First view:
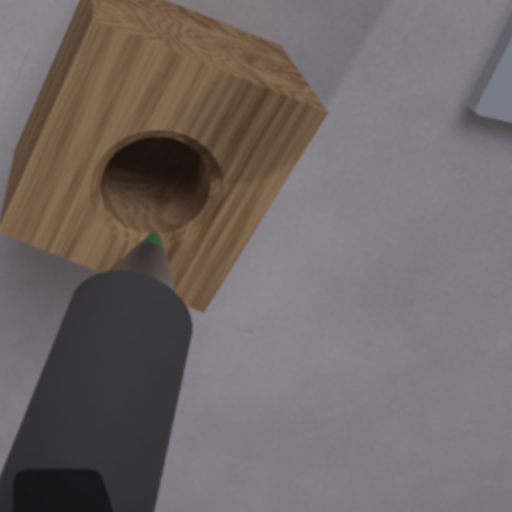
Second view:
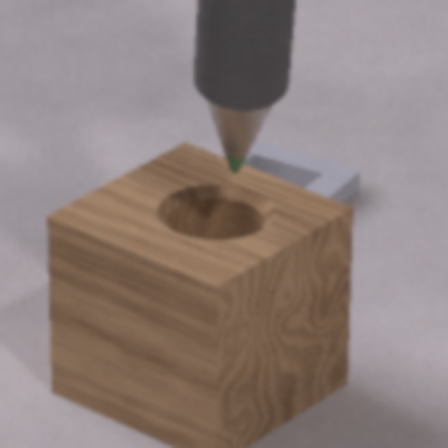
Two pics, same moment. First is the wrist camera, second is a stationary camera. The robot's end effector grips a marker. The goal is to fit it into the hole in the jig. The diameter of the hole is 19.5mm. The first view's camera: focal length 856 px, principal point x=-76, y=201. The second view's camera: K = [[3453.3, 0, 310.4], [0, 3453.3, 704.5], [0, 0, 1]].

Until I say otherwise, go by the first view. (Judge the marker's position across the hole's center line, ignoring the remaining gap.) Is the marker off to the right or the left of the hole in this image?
The left

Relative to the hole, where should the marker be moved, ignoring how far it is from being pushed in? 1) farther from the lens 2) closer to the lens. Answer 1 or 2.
2

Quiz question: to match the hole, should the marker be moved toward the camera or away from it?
Toward it

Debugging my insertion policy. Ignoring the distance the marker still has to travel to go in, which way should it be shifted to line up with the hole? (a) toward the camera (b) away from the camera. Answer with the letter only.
a

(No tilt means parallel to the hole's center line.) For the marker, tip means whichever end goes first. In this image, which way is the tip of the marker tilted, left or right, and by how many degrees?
Right, 13.6 degrees

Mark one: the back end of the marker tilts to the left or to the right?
left

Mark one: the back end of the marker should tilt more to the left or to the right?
right

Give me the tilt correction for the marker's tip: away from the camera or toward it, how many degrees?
Away from the camera, 4.3°

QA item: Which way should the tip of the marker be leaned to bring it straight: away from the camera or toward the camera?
The tip should be leaned 4.3° away from the camera.

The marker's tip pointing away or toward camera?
toward
